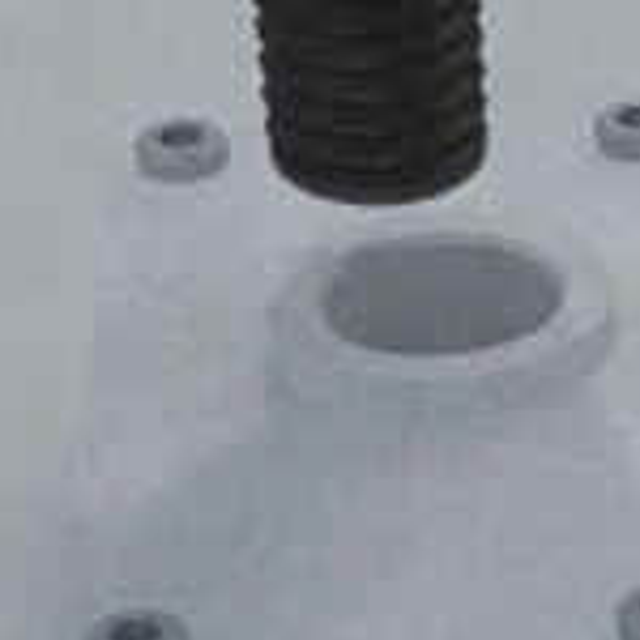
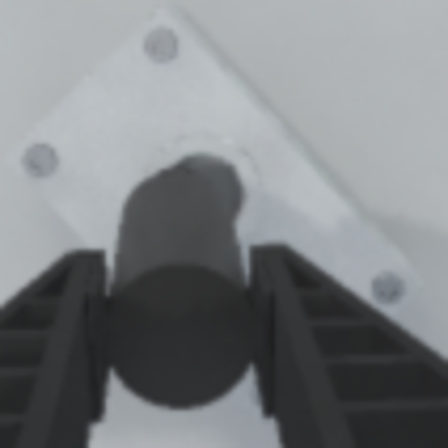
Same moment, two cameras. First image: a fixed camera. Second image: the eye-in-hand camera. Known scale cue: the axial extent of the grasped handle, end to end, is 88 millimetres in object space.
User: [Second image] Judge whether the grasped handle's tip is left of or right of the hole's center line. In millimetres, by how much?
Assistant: left, 4.8 mm
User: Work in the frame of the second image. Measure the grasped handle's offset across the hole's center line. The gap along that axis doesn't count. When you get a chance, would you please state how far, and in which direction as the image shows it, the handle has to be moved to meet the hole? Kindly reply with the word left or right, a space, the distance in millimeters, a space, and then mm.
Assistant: right 4.8 mm
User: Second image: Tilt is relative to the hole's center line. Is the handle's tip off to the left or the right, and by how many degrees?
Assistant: The left, 3°
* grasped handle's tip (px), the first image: (379, 155)
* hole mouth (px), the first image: (440, 292)
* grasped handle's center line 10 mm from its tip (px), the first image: (369, 27)
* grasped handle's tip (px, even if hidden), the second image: (176, 204)
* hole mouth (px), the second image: (201, 196)
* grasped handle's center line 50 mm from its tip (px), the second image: (178, 266)
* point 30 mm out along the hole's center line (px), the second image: (198, 228)
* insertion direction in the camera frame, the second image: [0.00, -0.27, 0.96]
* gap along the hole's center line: 9.2 mm
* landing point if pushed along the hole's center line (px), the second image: (178, 195)
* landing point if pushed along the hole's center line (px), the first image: (392, 271)
